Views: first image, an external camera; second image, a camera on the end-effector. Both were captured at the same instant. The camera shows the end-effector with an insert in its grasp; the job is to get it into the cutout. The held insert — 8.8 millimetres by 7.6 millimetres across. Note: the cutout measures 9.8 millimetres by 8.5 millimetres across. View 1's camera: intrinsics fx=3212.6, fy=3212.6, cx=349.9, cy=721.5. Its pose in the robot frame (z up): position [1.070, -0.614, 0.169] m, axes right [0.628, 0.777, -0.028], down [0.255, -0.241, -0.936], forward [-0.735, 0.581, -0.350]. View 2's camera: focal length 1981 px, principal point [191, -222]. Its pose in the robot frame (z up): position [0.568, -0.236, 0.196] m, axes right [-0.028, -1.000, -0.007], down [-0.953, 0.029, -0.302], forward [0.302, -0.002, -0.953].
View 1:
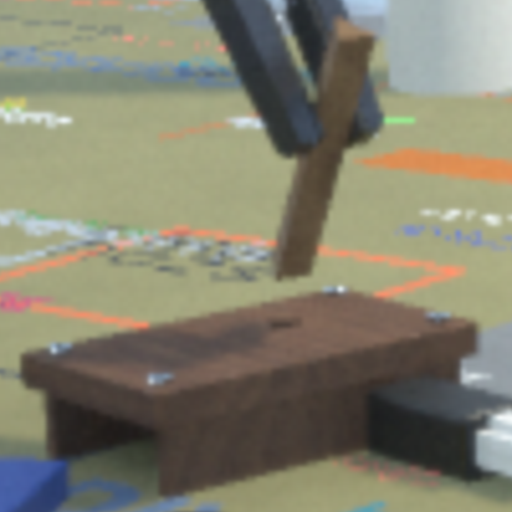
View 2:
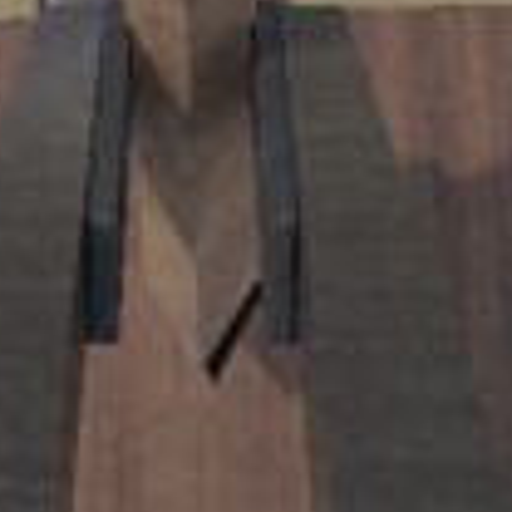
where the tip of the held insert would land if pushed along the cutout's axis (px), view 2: [200, 317]
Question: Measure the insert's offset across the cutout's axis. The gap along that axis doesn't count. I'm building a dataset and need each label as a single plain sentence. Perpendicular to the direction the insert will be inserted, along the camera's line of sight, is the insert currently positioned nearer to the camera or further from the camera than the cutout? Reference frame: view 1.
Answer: It is positioned further from the camera.
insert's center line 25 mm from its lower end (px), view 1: [315, 162]
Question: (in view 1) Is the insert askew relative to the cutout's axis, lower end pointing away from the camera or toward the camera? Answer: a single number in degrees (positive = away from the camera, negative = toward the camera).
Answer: 20
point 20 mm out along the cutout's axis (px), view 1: [279, 223]
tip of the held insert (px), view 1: [285, 271]
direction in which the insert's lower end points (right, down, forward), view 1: [-0.24, 0.74, 0.62]
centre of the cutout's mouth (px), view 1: [283, 323]
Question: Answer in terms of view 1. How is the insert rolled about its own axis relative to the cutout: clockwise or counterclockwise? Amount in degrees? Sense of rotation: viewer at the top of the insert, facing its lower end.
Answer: 2° clockwise
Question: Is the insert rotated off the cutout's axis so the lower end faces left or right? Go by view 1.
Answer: left
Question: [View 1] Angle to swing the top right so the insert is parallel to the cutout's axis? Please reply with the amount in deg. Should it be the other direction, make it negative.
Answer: -15
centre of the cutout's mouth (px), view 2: [212, 316]
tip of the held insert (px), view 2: [199, 311]
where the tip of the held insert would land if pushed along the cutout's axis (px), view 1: [287, 322]
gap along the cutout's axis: 10 mm
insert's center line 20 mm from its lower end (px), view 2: [195, 182]
